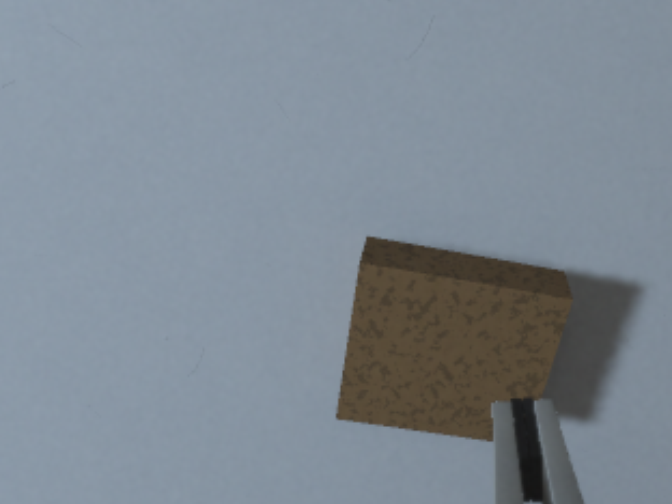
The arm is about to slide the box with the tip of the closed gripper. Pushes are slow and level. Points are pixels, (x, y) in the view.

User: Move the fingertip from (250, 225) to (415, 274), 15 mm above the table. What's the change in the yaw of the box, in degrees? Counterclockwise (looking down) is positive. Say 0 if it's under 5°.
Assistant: -18
